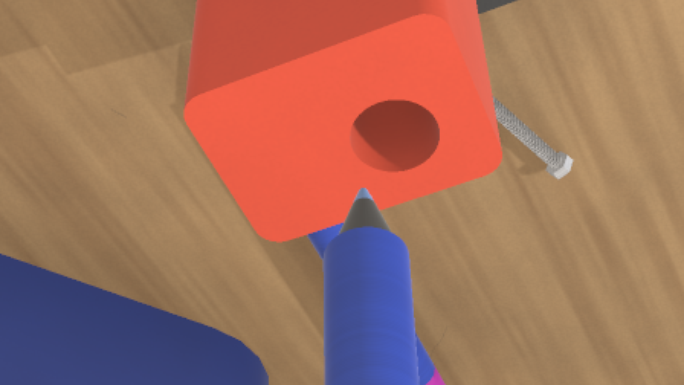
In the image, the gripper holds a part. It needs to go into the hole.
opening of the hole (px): [394, 136]
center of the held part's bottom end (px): [363, 190]
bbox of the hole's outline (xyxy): [349, 99, 439, 171]
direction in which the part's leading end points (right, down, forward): [-0.04, -0.72, 0.69]
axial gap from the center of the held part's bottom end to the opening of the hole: 21.9 mm
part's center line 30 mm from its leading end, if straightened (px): [370, 335]
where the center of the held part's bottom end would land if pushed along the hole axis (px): [359, 104]
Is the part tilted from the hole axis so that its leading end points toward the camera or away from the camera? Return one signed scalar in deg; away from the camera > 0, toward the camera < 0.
0
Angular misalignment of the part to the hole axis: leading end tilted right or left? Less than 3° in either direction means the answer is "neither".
neither
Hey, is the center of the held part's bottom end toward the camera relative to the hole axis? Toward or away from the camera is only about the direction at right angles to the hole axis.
yes
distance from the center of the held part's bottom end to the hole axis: 9.0 mm
